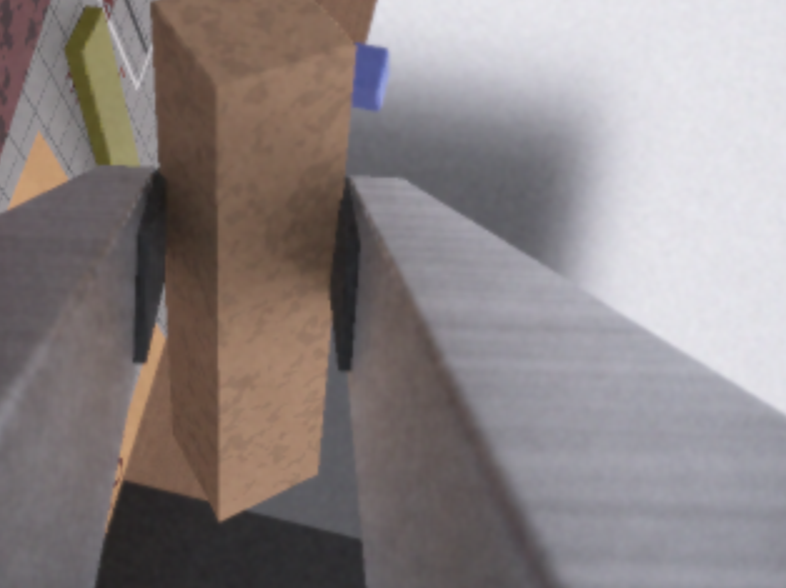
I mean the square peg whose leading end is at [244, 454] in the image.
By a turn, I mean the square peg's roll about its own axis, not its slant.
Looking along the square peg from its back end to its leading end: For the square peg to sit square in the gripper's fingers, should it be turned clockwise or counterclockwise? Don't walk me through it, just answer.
clockwise

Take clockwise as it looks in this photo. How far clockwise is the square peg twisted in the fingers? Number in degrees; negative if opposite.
-29.4

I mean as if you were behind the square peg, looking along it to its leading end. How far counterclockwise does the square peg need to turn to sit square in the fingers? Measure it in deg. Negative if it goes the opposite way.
-29.4

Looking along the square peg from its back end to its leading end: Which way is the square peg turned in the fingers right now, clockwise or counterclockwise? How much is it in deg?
counterclockwise, 29.4 degrees
